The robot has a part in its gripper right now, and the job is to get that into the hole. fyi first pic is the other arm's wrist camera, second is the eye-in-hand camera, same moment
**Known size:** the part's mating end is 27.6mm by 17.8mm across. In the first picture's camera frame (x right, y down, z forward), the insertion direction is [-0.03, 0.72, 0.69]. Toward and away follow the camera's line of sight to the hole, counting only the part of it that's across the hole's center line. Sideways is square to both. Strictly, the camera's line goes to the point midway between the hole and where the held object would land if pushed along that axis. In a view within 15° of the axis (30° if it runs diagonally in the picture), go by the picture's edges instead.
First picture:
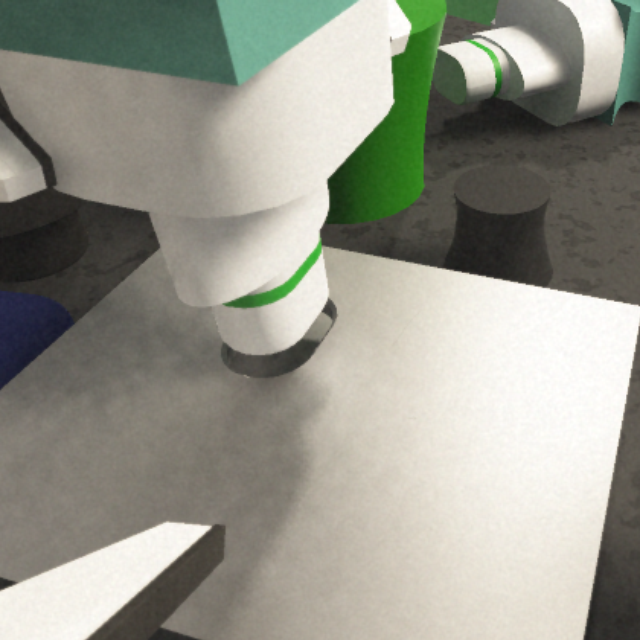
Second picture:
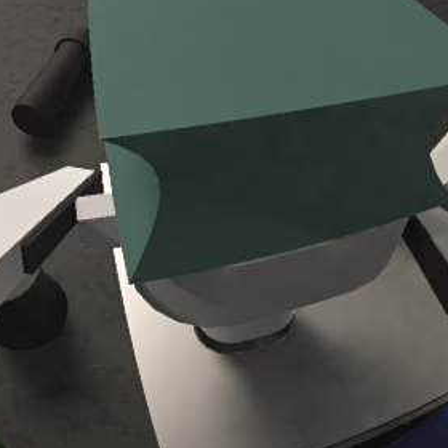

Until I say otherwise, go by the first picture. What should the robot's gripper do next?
It's lined up and straight, so guide it straight in.
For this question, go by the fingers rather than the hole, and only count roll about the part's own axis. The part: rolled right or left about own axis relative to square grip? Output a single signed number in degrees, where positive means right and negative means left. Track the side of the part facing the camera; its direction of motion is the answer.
22.6
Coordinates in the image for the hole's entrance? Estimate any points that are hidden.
[281, 330]
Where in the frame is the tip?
[276, 314]
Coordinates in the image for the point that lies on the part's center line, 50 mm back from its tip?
[221, 75]
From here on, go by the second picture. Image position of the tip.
[245, 312]
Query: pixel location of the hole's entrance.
[244, 319]
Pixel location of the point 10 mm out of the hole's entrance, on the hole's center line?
[246, 303]
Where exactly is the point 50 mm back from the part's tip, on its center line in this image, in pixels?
[258, 195]
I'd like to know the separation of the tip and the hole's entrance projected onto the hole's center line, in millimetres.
4.6 mm
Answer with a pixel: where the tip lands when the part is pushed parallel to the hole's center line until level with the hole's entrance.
[244, 320]
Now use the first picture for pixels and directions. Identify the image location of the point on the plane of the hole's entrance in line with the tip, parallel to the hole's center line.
[280, 330]
